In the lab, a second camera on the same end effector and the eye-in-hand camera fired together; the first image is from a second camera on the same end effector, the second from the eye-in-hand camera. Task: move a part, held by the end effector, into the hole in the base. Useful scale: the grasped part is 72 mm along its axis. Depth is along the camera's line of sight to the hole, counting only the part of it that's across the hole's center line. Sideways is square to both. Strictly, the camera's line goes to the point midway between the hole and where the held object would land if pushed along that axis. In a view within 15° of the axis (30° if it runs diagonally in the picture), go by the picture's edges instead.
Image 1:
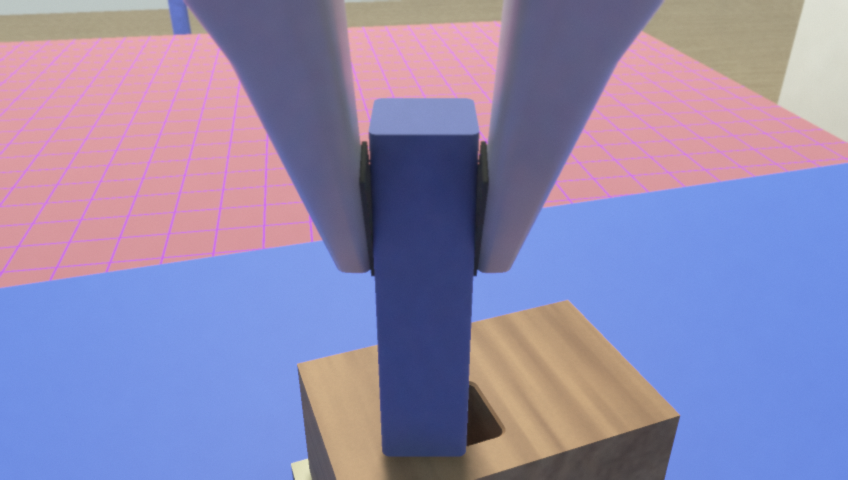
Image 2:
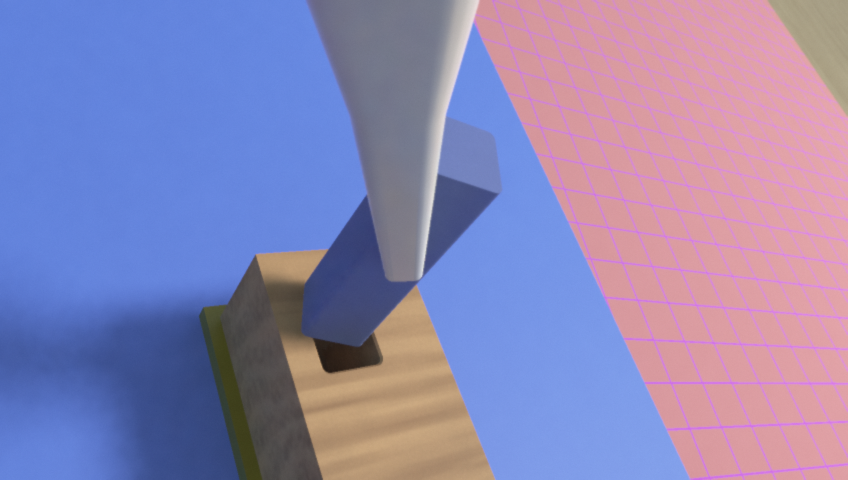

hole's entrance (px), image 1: [451, 415]
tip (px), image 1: [424, 425]
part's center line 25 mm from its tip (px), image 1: [424, 335]
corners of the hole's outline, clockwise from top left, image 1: [400, 399], [471, 380], [505, 432], [429, 455]
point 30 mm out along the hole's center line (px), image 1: [454, 307]
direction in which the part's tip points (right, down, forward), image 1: [0.00, 0.86, 0.50]
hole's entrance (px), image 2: [344, 338]
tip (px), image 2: [333, 313]
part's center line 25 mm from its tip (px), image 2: [370, 267]
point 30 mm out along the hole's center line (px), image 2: [391, 283]
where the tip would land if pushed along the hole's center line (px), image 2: [331, 315]
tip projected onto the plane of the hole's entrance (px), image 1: [424, 429]
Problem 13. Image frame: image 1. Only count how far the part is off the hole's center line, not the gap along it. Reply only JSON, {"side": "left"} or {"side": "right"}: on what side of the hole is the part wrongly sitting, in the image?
{"side": "left"}
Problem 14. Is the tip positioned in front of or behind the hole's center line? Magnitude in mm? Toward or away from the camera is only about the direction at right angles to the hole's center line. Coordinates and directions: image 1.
4 mm in front
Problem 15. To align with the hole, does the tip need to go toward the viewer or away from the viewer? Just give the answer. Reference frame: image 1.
away
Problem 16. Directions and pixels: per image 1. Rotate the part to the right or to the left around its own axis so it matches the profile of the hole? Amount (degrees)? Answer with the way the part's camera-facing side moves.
21° right
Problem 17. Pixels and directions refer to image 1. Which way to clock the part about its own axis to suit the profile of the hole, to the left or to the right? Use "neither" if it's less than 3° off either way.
right
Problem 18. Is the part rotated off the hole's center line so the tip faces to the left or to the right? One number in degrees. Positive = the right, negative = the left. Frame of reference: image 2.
0
